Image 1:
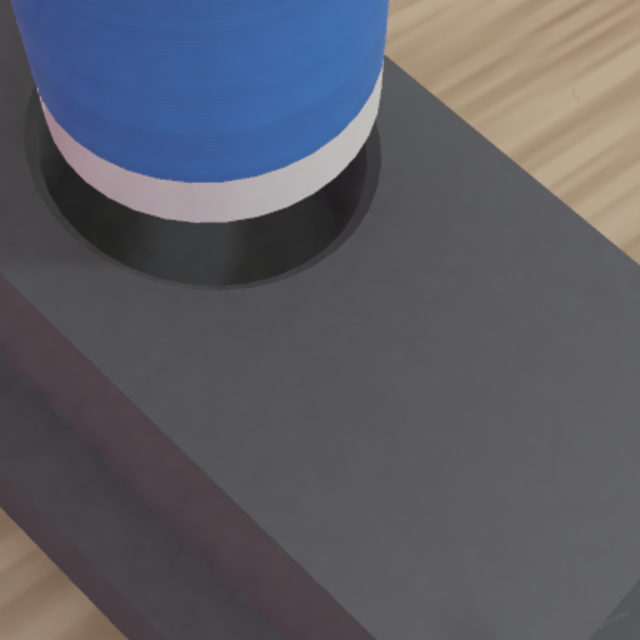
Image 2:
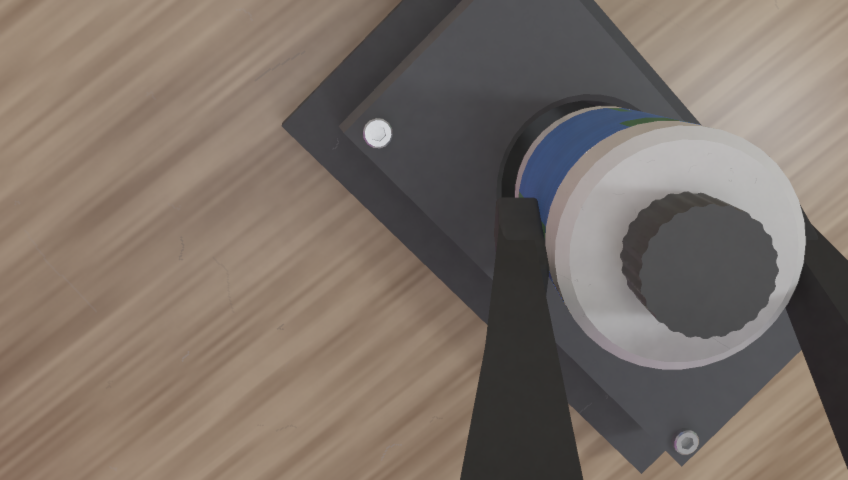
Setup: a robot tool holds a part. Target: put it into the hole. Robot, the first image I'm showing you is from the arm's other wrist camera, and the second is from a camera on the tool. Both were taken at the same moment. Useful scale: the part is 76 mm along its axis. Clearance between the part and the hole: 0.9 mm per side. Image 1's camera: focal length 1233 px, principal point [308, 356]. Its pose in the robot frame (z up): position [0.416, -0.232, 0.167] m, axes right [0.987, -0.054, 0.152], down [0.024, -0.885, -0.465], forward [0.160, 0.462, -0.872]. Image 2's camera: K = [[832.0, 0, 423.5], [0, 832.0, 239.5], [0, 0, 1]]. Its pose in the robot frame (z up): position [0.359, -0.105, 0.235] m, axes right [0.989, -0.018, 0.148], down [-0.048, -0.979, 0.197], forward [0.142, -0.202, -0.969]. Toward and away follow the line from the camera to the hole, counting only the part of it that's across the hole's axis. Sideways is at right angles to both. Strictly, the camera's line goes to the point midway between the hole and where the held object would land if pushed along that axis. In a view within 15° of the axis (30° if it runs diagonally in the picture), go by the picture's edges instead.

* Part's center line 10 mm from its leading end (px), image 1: [207, 34]
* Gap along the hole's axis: 9 mm
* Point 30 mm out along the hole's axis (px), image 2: [635, 207]
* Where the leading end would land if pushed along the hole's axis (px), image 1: [207, 136]
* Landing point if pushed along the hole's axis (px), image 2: [587, 187]
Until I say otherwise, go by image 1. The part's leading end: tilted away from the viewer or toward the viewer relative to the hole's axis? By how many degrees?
Away, 1 degree
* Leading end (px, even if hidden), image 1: [213, 91]
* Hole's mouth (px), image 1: [206, 136]
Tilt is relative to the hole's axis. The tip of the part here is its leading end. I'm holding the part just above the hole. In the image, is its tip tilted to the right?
Yes
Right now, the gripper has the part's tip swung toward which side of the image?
Right
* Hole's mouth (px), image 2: [586, 188]
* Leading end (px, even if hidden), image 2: [600, 192]
